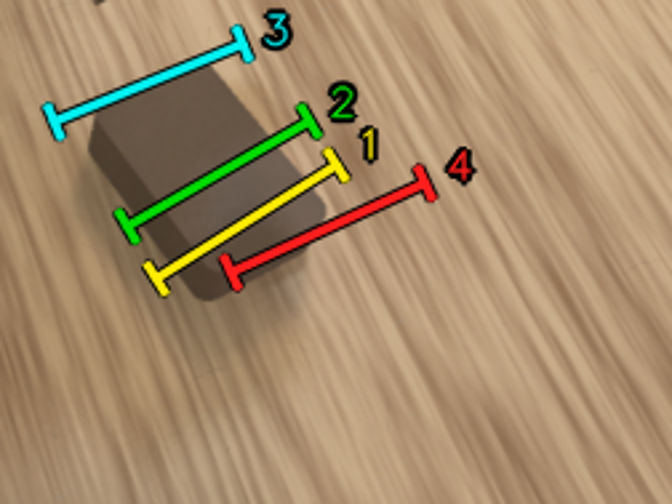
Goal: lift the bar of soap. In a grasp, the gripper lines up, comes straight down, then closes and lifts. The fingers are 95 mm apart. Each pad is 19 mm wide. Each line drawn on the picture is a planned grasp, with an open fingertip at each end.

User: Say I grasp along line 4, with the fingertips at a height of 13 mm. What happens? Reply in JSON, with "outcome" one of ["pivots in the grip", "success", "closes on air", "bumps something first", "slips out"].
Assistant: {"outcome": "bumps something first"}
